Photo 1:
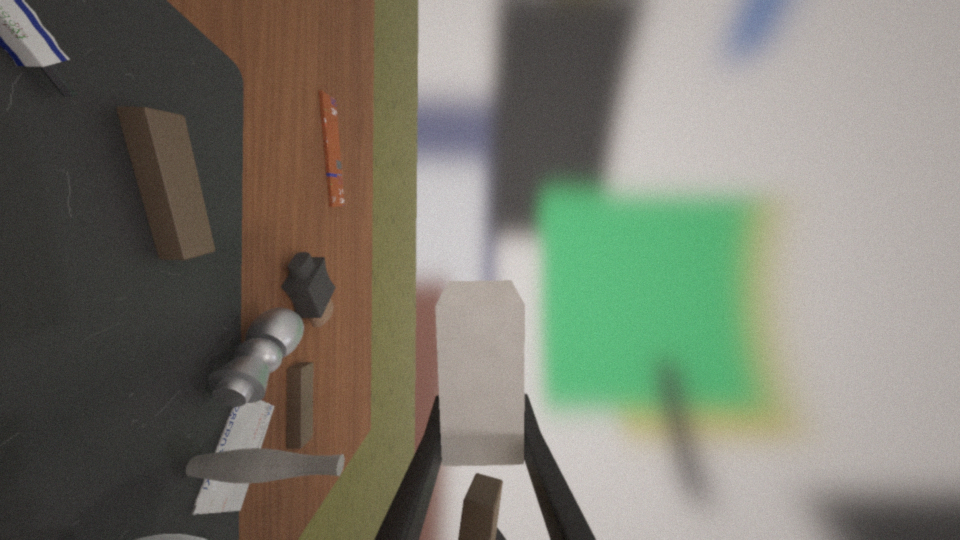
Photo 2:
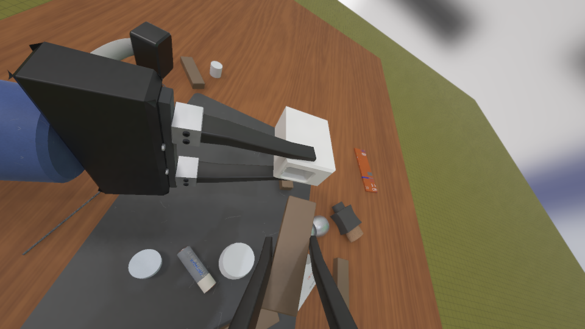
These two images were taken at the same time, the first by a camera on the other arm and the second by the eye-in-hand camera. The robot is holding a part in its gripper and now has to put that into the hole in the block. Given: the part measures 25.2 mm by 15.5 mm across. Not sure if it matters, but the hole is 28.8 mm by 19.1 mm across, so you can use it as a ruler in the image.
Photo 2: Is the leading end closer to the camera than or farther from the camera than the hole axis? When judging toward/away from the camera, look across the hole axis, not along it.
Closer

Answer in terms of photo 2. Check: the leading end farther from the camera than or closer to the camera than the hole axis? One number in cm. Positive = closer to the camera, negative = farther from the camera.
0.20

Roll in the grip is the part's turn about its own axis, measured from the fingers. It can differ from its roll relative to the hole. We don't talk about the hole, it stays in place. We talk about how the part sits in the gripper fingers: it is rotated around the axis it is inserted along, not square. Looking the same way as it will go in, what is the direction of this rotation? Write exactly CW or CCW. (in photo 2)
CW

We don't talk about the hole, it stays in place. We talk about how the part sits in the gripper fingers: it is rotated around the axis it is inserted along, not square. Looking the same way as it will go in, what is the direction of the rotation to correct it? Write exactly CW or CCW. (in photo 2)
CCW

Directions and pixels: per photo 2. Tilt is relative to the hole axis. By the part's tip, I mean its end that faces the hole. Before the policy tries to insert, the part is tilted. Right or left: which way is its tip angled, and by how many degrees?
Right, 14 degrees

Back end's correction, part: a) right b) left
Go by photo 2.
a

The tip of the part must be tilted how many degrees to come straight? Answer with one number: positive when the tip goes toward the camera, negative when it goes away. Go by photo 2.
-3°

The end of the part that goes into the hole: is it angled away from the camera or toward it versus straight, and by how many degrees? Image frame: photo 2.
Toward the camera, 3°

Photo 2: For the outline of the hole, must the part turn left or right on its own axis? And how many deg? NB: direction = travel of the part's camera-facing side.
Right, 14°

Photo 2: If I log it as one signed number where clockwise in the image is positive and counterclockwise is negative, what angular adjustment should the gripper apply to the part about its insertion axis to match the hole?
14°
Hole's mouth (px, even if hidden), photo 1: (477, 438)
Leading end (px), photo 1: (484, 488)
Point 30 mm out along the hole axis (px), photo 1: (479, 491)
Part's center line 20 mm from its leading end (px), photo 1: (479, 528)
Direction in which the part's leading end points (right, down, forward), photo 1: [0.14, -0.99, 0.02]
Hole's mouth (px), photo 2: (297, 175)
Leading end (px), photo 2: (301, 201)
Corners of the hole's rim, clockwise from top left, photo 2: (288, 167), (315, 173), (306, 182), (280, 176)
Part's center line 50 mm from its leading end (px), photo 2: (288, 260)
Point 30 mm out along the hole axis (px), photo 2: (298, 203)
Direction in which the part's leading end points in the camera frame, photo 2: [0.22, -0.85, 0.48]
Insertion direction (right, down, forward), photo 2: [-0.02, -0.84, 0.54]
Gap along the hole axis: 2.92 cm
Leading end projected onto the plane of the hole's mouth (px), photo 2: (299, 174)
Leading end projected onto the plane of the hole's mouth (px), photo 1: (483, 436)
